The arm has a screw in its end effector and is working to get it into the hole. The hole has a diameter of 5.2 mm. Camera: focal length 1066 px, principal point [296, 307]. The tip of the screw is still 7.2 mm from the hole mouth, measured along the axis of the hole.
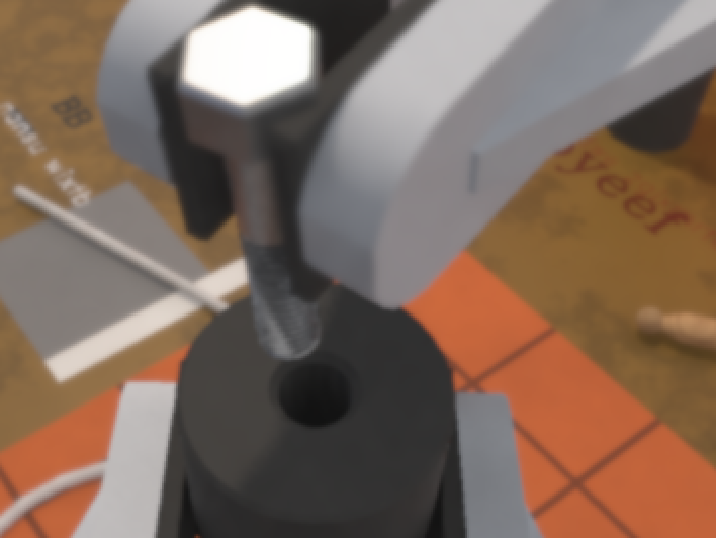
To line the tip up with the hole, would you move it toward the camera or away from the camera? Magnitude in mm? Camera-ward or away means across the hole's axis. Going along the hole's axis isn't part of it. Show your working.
Tip at [289, 334], hole at [315, 389]
Gap along the axis ≈ 7.2 mm
Pushed straight in, it lands at [290, 393]
Its miss has a component of 4.0 px toward the camera
Scale that way ≈ 12.53 px/mm
Offset = 4.0 / 12.53 = 0.3 mm
Answer: away, 0.3 mm
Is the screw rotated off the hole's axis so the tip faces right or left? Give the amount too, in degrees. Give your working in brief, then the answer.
Tip at [289, 334]
20 mm back along its center line: [255, 101]
If it were straight, that would be at [287, 101]
The difference has a component of 32.9 px left
At about 20.9 px/mm, that's 32.9 / 20.9 = 1.6 mm
Its tail end leans asin(1.6 / 20) = 5° that way, so its tip points right
Answer: right, 5°
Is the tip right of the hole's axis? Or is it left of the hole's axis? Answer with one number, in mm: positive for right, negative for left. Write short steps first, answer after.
Tip at [289, 334], hole at [315, 389]
Gap along the axis ≈ 7.2 mm
Pushed straight in, it lands at [290, 393]
Its miss has a component of 25.5 px left
Scale that way ≈ 14.57 px/mm
Offset = 25.5 / 14.57 = 1.8 mm
Answer: -1.8
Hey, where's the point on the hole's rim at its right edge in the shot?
[353, 390]
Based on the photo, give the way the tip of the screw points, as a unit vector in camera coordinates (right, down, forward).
[0.08, 0.58, 0.81]
